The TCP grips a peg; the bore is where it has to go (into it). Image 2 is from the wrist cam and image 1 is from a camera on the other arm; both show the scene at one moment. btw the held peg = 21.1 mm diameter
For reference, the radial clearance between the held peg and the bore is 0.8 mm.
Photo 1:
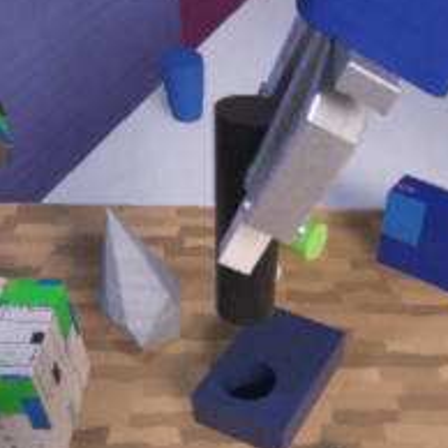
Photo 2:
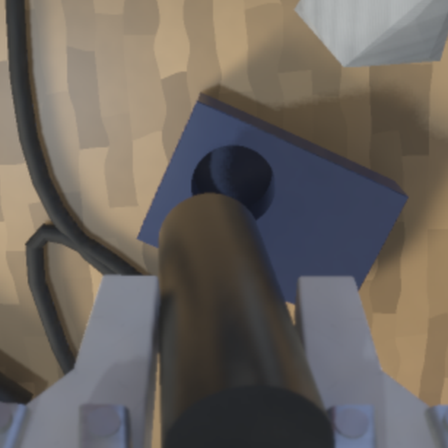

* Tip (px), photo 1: [244, 307]
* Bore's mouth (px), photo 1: [249, 379]
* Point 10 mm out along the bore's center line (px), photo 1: [248, 363]
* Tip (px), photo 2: [209, 241]
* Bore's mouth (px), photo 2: [233, 186]
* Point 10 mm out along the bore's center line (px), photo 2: [233, 196]
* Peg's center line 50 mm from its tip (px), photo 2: [233, 371]
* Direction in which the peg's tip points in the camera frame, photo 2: [-0.12, -0.32, 0.94]
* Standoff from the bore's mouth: 45.3 mm
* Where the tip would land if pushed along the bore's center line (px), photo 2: [214, 185]
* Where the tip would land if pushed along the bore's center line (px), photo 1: [247, 389]
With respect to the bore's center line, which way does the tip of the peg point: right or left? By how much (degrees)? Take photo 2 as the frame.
Left, 5°
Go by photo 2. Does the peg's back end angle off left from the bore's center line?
No
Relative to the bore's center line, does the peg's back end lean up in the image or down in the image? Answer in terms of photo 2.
Down
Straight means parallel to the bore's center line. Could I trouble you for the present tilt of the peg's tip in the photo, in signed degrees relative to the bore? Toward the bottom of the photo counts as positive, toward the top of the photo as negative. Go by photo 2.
-3°
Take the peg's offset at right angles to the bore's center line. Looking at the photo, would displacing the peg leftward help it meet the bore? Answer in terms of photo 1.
No
